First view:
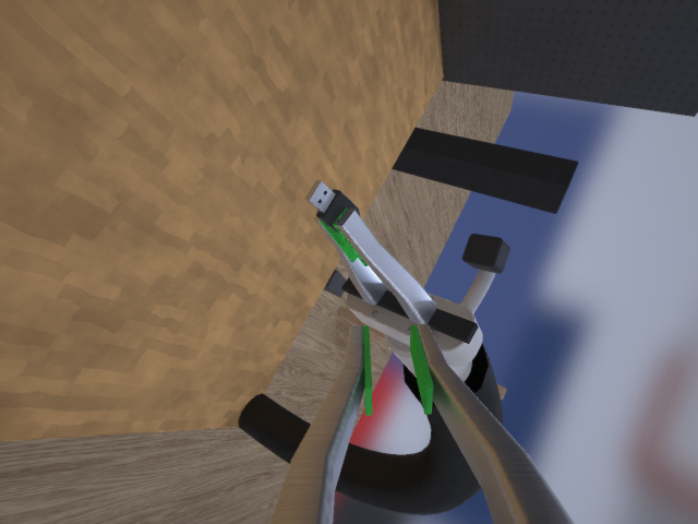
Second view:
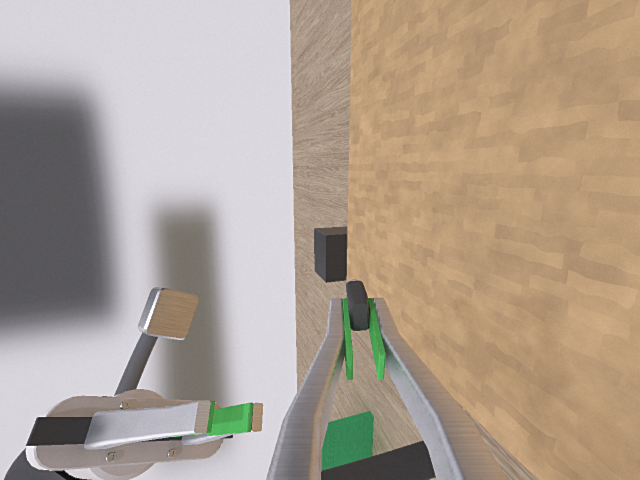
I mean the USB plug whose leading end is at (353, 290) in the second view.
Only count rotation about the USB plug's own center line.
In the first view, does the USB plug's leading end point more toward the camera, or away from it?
toward
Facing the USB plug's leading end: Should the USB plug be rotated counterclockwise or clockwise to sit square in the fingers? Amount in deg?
4° counterclockwise
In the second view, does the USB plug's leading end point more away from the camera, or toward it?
away
